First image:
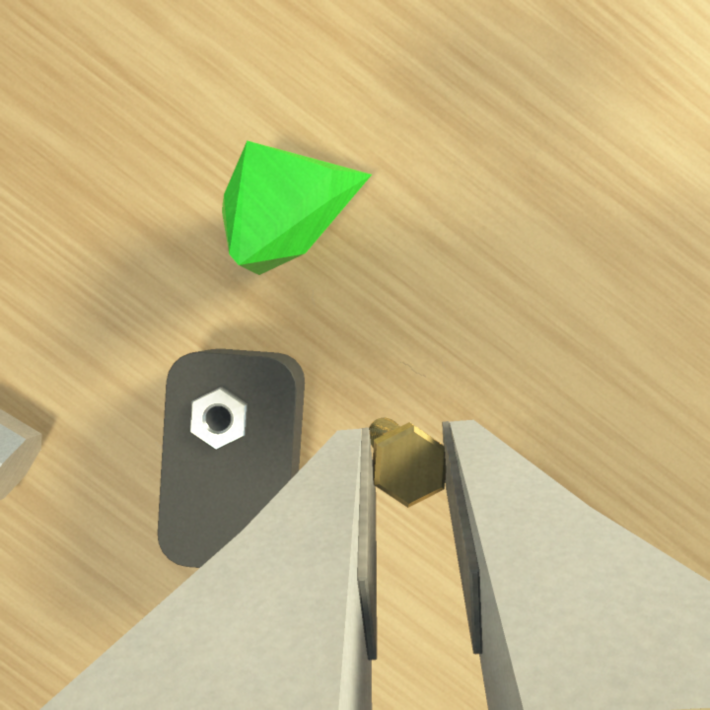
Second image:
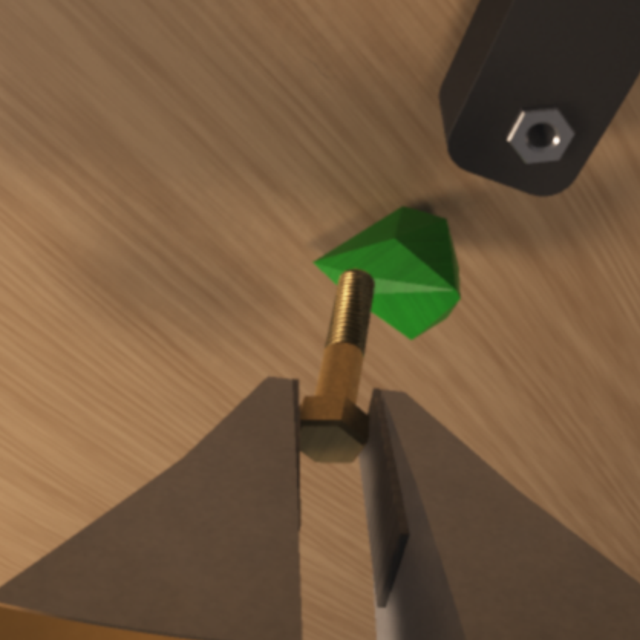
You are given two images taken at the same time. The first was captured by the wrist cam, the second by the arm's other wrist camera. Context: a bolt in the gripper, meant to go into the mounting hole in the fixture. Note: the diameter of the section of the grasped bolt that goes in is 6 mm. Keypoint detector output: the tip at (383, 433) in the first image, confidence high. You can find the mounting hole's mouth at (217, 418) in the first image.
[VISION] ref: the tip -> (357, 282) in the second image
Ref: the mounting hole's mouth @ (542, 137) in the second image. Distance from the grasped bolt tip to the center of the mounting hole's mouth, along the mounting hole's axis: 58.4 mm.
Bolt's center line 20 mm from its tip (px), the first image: (399, 452)
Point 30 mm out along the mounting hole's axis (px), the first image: (188, 437)
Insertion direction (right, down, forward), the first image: [0.01, -0.05, 1.00]
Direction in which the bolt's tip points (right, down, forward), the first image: [-0.07, -0.02, 1.00]
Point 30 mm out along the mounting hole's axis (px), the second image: (569, 214)
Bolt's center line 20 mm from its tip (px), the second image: (339, 376)
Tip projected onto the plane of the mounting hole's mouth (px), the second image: (363, 108)
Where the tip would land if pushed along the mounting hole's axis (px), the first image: (377, 397)

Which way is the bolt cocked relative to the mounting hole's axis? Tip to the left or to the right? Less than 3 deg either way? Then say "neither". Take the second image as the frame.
Right

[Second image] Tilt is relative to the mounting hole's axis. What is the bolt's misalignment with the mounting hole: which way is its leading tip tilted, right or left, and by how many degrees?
Right, 4.9 degrees

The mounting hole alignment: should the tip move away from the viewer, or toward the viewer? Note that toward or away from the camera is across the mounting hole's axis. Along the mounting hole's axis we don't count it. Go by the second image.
Away

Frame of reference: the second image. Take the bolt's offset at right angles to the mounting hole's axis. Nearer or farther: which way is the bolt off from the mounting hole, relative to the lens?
Nearer
